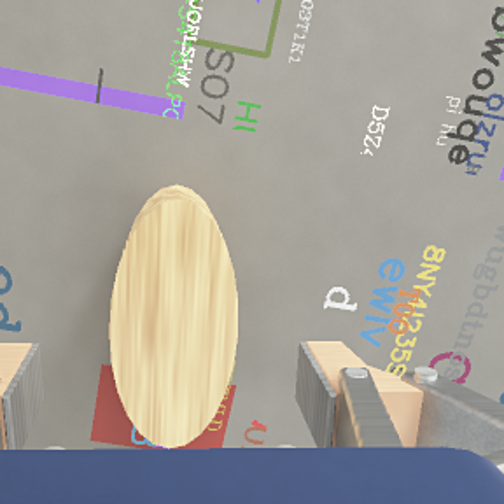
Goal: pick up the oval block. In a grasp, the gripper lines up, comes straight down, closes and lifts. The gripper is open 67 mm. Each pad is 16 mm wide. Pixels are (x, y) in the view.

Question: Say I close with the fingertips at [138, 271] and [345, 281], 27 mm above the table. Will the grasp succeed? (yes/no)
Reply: no
